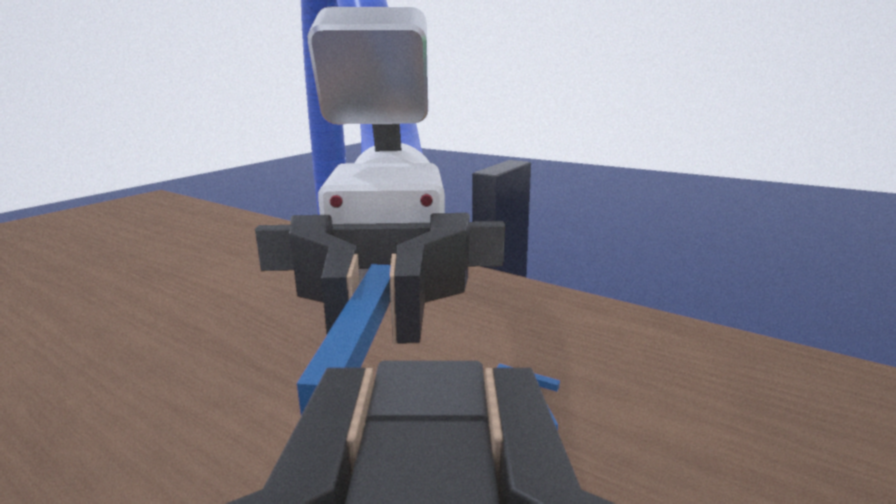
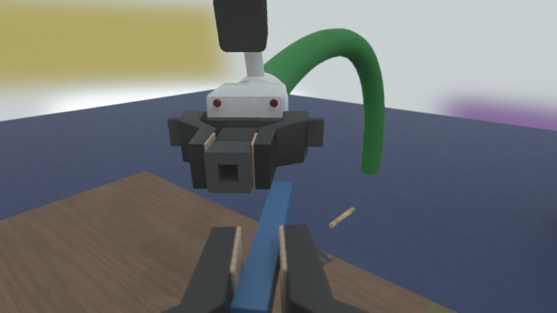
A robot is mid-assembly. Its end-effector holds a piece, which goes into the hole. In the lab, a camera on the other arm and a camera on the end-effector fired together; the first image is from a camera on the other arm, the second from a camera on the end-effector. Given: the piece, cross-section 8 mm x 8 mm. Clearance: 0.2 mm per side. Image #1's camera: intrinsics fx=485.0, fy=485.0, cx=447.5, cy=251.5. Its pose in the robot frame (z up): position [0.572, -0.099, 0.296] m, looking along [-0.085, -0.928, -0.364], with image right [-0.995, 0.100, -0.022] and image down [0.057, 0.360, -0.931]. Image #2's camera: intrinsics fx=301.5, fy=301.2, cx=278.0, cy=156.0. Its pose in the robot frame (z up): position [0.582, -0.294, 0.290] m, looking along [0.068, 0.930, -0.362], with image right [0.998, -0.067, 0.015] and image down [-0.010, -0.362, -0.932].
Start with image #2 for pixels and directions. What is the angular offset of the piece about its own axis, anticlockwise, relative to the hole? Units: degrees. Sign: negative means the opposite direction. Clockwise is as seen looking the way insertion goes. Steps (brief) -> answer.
Across its tip, its midline runs from [273, 189] to [292, 190]
Matched to the hole, that would run from [273, 189] to [292, 190]
So it's rolled about 0°
So: 0

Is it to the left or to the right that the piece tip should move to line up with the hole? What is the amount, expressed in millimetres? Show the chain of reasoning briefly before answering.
Tip at [282, 189], hole at [228, 173]
Gap along the axis ≈ 6.4 mm
Pushed straight in, it lands at [283, 183]
Its miss has a component of 55.7 px to the right
Scale that way ≈ 2.32 px/mm
Offset = 55.7 / 2.32 = 24.0 mm
So: 24.0 mm left

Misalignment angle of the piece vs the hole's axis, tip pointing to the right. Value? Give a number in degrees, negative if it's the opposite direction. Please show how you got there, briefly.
Tip at [282, 189]
50 mm back along its center line: [260, 279]
If it were straight, that would be at [279, 280]
The difference has a component of 18.4 px to the left
At about 3.84 px/mm, that's 18.4 / 3.84 = 4.8 mm
Its tail end leans asin(4.8 / 50) = 6° that way, so its tip points to the right
So: 6

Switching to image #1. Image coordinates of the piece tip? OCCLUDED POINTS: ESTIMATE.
[317, 401]

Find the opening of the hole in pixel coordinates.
[430, 403]

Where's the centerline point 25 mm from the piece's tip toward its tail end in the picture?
[351, 337]

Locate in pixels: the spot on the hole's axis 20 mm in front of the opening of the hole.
[433, 346]

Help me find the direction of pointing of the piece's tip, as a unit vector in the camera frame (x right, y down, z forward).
[-0.10, 0.36, -0.93]

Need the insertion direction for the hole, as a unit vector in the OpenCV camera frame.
[0.00, 0.36, -0.93]

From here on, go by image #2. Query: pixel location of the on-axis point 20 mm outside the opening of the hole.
[217, 196]

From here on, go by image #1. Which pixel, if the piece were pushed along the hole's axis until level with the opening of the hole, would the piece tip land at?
[309, 422]

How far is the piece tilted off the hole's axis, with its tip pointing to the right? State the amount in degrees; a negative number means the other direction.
-5

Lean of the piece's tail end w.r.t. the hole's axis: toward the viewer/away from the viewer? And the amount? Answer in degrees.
2 degrees toward

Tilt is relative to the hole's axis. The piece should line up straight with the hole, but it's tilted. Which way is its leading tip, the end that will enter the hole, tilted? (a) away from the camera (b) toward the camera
a
